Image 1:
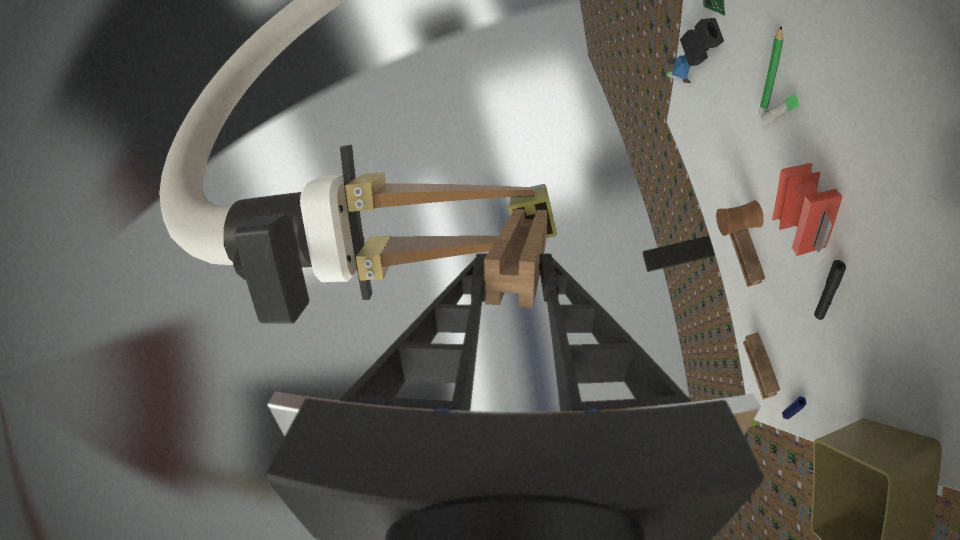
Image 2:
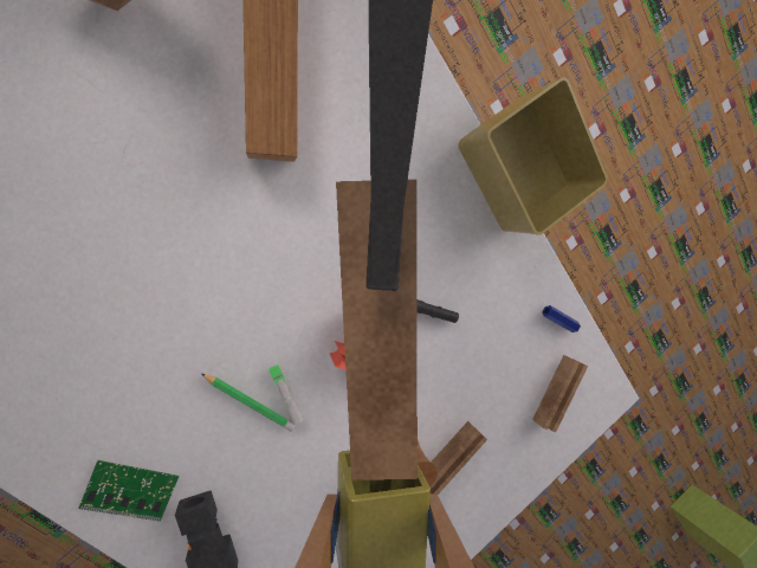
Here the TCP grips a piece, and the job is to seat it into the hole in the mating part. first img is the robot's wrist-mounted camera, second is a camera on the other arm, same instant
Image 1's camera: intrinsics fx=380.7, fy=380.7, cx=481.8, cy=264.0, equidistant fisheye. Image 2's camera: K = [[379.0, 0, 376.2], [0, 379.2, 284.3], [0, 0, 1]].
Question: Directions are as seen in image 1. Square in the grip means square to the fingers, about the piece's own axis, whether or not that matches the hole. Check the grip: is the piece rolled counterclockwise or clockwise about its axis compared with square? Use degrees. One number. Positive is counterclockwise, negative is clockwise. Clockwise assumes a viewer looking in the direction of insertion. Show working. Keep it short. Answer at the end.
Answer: Across its tip, its midline runs from [514, 224] to [546, 226]
Square in the fingers, that would run from [514, 224] to [546, 226]
So it's rolled about 0°
So: 0
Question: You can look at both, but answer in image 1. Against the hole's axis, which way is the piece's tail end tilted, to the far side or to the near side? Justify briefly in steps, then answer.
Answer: If it were straight, the piece would be seen about 19° from end-on
It's seen about 16° from end-on
Its tail end leans 19 - 16 = 3° to the near side, so its tip points to the far side
So: near side
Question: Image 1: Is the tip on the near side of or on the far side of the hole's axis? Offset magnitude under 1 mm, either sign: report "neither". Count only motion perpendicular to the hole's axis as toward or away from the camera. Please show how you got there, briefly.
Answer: Image 1: tip at [530, 225], hole at [533, 221]
Image 2: tip at [384, 456], hole at [381, 469]
Let g be the gap along the axis, d the offset away from image 1's camera, and s the offset to the right in image 1
s ≈ -1.7 mm
In image 1 it looks 2.3 mm out along the axis: 0.32 g + 0.95 d + 0.01 s = 2.3
In image 2 it looks 3.7 mm out along the axis: 0.83 g + 0.05 d + 0.56 s = 3.7
Solving: g = 5.6 mm, d = 0.6 mm
So: neither
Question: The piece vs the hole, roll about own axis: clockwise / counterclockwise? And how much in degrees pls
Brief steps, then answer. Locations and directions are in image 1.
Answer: Across its tip, its midline runs from [514, 224] to [546, 226]
Matched to the hole, that would run from [514, 228] to [546, 222]
So it's rolled about 14° clockwise
So: clockwise, 14°
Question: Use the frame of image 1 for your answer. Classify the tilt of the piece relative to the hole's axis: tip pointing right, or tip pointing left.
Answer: right
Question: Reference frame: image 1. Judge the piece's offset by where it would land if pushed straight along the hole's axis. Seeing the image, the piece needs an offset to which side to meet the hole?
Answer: The right
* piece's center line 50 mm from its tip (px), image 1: [520, 252]
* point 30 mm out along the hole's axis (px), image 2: [384, 385]
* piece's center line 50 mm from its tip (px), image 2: [380, 315]
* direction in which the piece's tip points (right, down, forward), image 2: [0.03, 0.97, 0.25]
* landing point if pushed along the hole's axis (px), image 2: [383, 472]
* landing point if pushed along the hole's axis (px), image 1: [530, 222]
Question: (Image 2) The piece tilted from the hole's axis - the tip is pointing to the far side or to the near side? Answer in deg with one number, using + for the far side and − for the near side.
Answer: 6
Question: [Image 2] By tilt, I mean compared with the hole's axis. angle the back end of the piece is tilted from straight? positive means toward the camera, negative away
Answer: +6°
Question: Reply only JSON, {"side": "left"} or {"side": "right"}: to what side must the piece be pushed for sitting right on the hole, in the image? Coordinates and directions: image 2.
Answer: {"side": "left"}
